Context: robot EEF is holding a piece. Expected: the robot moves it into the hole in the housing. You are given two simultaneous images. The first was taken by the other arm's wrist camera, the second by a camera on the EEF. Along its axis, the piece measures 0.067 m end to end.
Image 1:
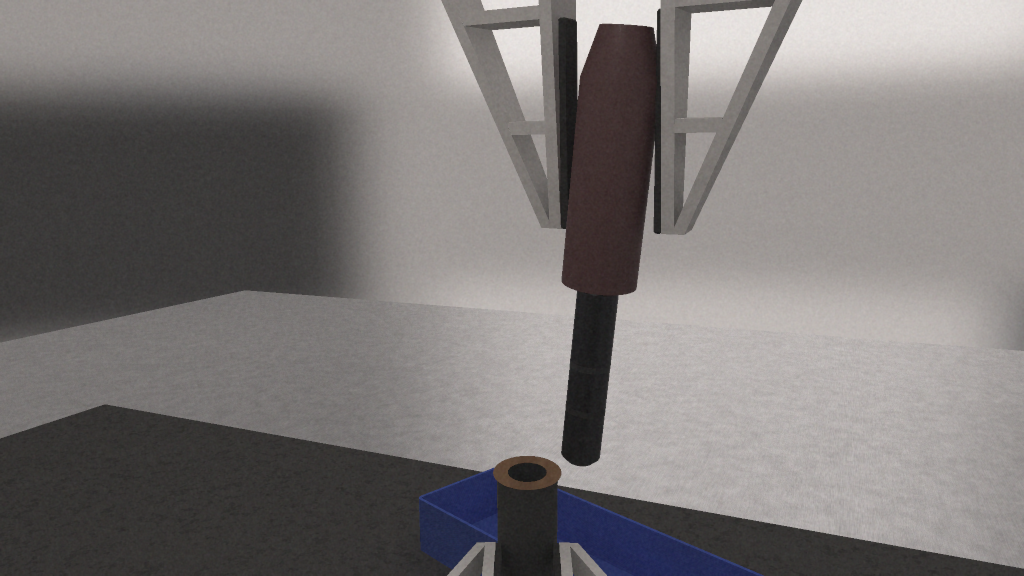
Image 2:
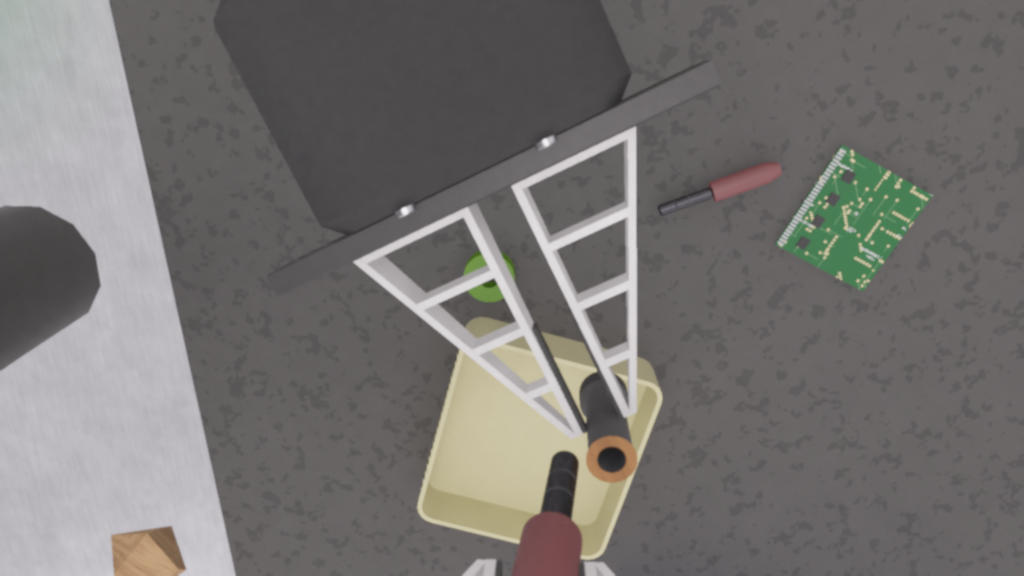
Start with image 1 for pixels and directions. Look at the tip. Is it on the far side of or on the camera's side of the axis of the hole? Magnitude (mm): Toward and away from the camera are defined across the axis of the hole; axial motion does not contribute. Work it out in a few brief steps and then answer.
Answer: Image 1: tip at (579, 459), hole at (527, 472)
Image 2: tip at (565, 461), hole at (611, 459)
Let g be the gap along the axis, d the offset away from image 1's camera, and s the offset to the right in image 1
s ≈ 8.9 mm
In image 1 it looks 2.1 mm out along the axis: 0.88 g + 0.48 d - 0.02 s = 2.1
In image 2 it looks -0.7 mm out along the axis: 0.47 g + 0.85 d + 0.23 s = -0.7
Solving: g = 6.2 mm, d = -6.7 mm
Final answer: Camera's side, 6.7 mm

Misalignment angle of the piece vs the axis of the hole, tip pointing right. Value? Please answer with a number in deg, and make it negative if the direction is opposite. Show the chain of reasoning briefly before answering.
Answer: Tip at (579, 459)
50 mm back along its center line: (613, 150)
If it were straight, that would be at (585, 148)
The difference has a component of 26.6 px right
At about 6.94 px/mm, that's 26.6 / 6.94 = 3.8 mm
Its rear end leans asin(3.8 / 50) = 4° that way, so its tip points left
Final answer: -4

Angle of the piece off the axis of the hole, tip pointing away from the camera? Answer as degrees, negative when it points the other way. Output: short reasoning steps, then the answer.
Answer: Tip at (579, 459)
50 mm back along its center line: (613, 150)
If it were straight, that would be at (585, 148)
The difference has a component of 1.2 px towards the camera
At about 0.63 px/mm, that's 1.2 / 0.63 = 1.9 mm
Its rear end leans asin(1.9 / 50) = 2° that way, so its tip points away from the camera
Final answer: 2

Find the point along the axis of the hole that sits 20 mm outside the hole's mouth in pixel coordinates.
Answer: (527, 364)

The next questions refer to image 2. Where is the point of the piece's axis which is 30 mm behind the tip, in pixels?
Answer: (551, 539)

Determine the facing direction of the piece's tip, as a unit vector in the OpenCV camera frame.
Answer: [0.15, -0.25, 0.96]

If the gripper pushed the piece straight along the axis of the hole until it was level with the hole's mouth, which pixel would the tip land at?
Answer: (565, 448)

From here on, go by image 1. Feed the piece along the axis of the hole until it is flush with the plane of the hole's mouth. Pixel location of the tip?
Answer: (579, 493)

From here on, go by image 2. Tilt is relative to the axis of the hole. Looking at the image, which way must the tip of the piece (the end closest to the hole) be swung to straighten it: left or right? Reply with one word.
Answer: left

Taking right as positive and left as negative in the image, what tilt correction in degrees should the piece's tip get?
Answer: -5°
